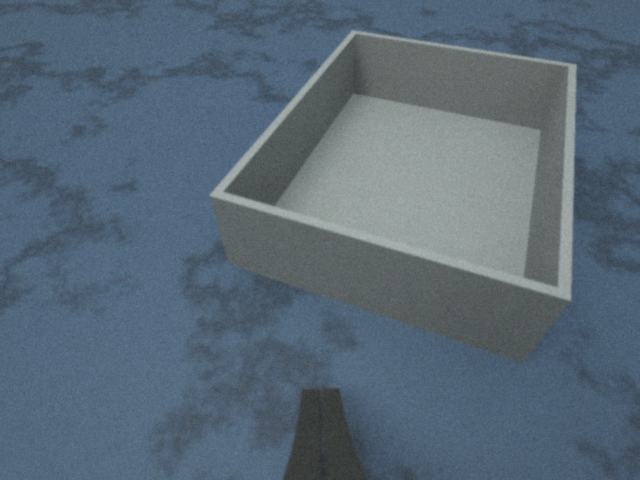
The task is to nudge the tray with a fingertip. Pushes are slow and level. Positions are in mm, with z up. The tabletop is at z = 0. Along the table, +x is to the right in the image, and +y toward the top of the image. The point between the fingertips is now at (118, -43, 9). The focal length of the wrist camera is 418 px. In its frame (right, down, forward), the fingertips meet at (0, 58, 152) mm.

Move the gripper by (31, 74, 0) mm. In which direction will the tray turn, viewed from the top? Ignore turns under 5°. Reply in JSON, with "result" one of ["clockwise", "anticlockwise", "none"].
{"result": "none"}

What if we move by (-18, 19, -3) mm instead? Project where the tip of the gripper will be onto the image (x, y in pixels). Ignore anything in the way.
(276, 353)
